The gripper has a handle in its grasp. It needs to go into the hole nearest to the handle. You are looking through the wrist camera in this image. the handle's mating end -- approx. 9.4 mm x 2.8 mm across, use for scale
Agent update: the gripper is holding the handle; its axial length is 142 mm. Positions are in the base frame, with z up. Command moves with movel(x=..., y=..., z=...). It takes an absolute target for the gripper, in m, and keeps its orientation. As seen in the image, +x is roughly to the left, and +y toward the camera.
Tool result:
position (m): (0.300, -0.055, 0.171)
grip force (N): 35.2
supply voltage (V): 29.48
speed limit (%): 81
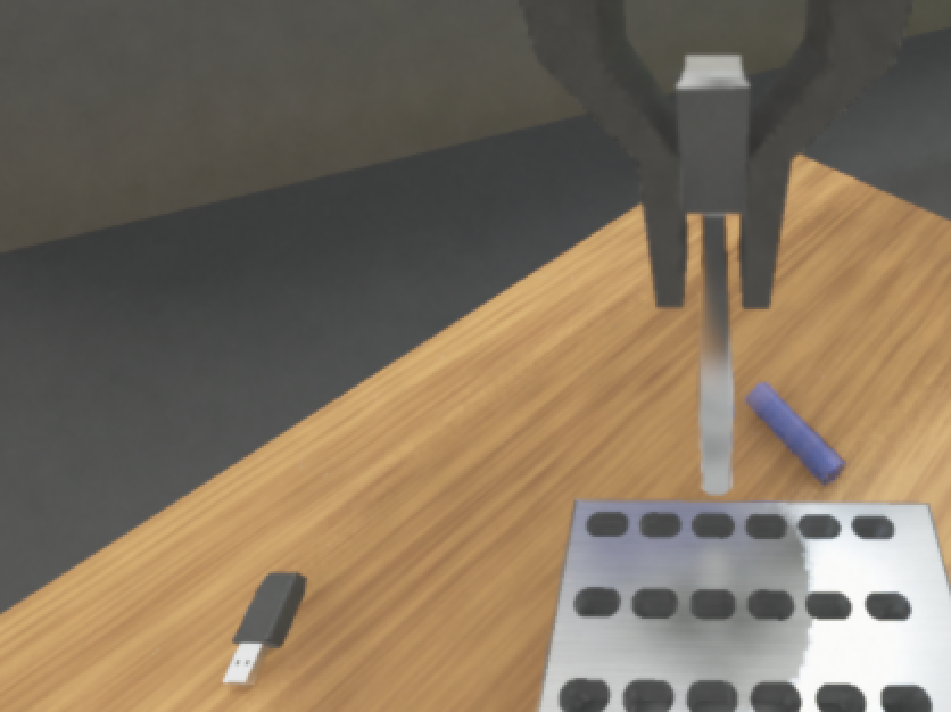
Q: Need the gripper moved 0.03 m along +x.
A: movel(x=0.330, y=-0.055, z=0.171)
